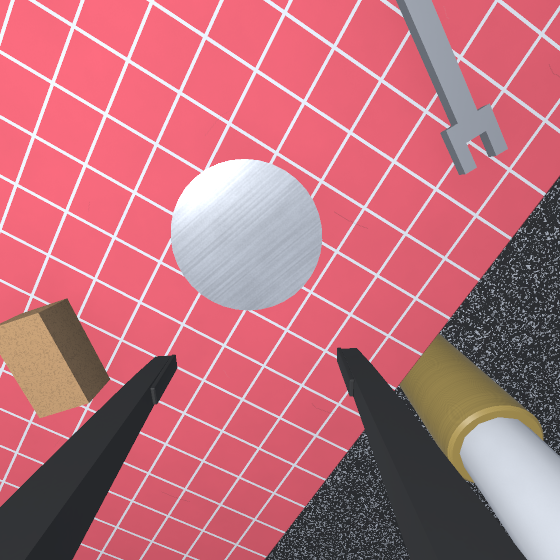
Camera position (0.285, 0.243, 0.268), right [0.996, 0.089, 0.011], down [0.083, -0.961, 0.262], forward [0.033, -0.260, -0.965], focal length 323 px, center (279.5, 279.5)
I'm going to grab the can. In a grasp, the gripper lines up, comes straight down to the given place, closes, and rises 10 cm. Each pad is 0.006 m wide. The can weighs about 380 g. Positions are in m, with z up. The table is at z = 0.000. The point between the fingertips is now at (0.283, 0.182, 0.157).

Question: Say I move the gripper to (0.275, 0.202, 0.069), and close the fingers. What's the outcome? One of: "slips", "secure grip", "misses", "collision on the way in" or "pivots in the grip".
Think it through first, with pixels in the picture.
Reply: Open fingertips: (206, 261) and (303, 257)
Their height above the table: 0.069 m
Way in: a finger hits the can at (188, 272).
Answer: collision on the way in

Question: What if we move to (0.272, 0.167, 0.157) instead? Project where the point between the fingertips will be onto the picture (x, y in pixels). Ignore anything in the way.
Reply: (226, 390)

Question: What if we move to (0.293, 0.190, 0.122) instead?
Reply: (282, 308)

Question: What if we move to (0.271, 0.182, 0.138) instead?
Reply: (231, 334)

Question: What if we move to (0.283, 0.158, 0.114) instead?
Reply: (258, 358)
